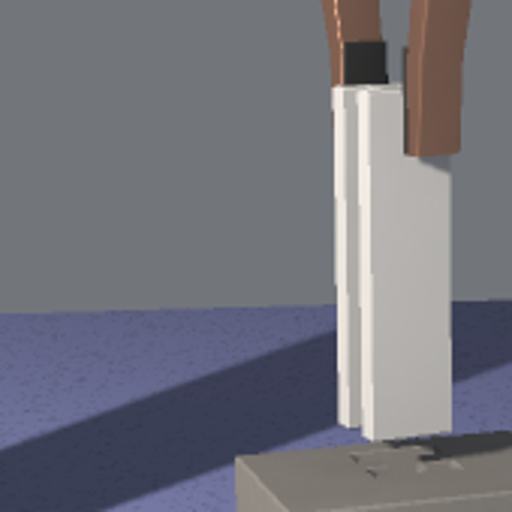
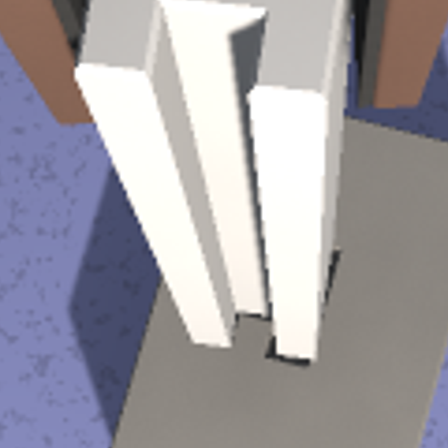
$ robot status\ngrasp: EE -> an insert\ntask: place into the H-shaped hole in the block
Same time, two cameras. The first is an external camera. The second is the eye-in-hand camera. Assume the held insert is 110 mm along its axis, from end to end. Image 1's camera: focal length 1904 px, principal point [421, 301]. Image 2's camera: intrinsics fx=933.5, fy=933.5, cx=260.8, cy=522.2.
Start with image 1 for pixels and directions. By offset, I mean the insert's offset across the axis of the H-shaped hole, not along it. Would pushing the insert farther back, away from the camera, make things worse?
No
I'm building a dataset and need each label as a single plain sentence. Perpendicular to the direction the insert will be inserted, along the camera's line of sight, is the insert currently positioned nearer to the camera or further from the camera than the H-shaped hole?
It is positioned nearer to the camera.
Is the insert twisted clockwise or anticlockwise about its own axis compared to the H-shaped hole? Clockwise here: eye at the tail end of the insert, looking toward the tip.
Anticlockwise
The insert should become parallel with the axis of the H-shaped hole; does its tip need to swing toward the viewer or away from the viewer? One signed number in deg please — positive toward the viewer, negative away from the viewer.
0
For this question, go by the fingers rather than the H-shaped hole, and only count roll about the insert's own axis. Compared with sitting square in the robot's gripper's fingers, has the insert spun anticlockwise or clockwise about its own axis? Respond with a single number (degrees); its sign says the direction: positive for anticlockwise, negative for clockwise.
-11
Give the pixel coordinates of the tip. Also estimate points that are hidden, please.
[394, 429]
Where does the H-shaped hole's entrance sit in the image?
[404, 460]
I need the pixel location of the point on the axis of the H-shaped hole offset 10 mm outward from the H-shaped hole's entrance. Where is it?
[403, 430]
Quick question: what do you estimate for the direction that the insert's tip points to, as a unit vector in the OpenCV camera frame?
[0.01, 0.98, 0.19]
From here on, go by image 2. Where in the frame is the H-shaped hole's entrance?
[263, 291]
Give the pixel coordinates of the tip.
[263, 292]
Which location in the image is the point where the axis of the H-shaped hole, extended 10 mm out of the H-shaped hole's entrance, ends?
[261, 277]
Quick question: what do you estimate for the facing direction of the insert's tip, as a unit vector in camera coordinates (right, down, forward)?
[0.05, 0.07, 1.00]
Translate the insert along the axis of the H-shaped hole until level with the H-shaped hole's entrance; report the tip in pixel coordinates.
[265, 307]
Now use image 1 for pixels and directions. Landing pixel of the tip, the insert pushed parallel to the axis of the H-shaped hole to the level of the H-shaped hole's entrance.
[395, 462]
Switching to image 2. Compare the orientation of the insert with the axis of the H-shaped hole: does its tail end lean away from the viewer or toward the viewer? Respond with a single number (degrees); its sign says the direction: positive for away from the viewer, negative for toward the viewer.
0
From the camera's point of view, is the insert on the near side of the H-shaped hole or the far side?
The near side.
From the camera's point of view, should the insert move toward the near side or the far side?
Toward the far side.
